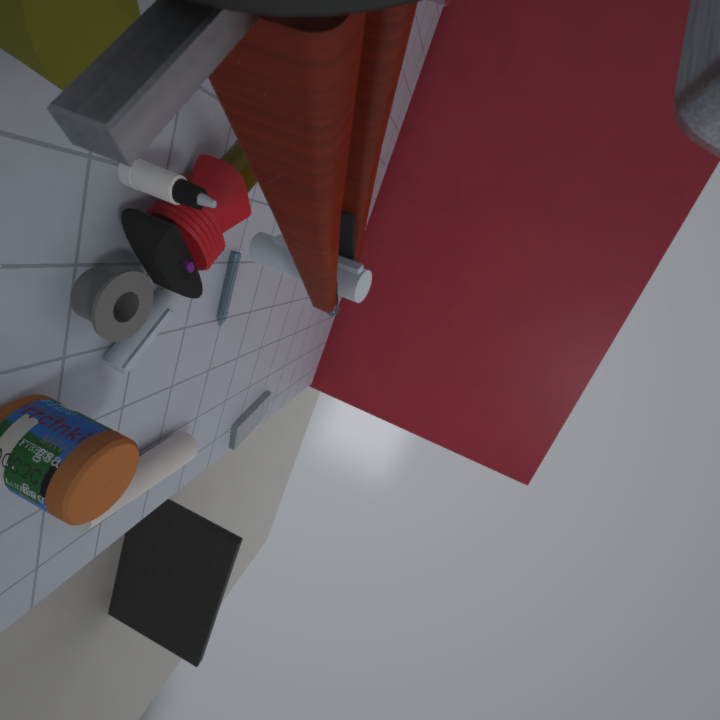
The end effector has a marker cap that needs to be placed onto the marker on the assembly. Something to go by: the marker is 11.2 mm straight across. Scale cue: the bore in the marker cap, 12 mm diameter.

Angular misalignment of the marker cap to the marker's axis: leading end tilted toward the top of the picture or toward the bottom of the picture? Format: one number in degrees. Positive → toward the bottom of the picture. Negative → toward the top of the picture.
1
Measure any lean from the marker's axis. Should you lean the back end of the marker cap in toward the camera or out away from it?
away
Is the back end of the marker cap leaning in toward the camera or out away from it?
toward
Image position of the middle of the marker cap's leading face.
(259, 247)
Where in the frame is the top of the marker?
(214, 204)
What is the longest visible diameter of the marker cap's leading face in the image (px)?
31
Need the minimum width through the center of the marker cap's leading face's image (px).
19
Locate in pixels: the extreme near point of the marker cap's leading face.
(249, 243)
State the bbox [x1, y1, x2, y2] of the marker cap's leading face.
[248, 231, 268, 261]
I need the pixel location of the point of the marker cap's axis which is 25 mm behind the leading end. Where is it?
(302, 263)
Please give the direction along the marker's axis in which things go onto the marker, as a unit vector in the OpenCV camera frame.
[-0.90, -0.40, 0.16]
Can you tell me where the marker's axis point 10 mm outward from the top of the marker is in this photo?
(233, 211)
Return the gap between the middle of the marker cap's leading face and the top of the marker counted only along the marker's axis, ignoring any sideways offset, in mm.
27.2
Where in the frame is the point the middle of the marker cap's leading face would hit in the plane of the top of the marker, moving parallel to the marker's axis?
(208, 226)
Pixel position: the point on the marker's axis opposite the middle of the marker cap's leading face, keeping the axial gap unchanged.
(265, 224)
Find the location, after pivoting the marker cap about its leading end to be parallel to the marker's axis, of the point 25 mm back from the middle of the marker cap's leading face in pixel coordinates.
(306, 266)
